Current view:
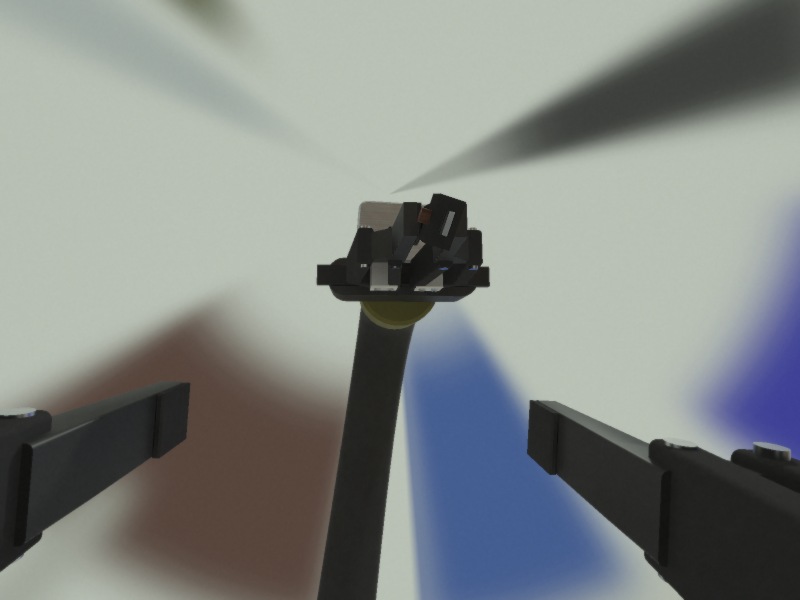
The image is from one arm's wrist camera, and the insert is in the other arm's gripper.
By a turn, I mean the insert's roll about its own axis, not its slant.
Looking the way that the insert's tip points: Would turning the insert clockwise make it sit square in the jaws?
yes
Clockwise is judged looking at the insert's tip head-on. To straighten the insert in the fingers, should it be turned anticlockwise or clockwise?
anticlockwise
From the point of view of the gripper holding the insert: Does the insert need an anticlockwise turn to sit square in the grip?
no
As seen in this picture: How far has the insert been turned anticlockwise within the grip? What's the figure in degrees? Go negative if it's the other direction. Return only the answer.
-16
